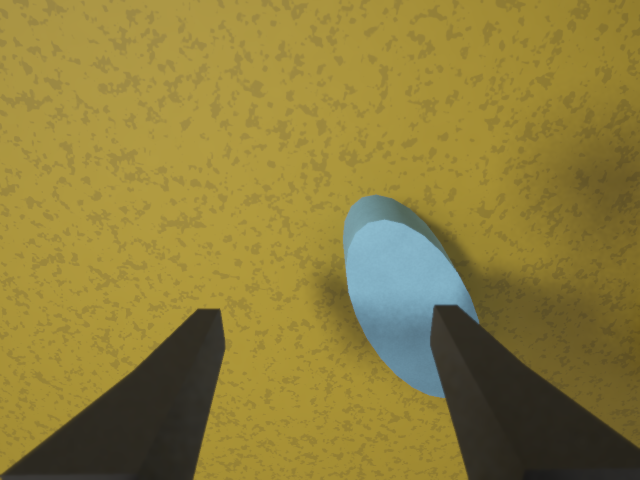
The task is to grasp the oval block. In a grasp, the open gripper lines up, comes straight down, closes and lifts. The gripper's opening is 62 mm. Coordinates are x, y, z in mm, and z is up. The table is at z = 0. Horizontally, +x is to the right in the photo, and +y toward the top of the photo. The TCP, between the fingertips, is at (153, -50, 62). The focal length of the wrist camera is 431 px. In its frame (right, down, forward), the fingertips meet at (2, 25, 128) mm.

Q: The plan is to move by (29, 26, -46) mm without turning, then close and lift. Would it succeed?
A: No.

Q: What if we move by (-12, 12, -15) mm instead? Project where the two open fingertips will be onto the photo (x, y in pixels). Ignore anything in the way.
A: (192, 267) and (388, 263)

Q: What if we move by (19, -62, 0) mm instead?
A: (293, 467) and (466, 465)
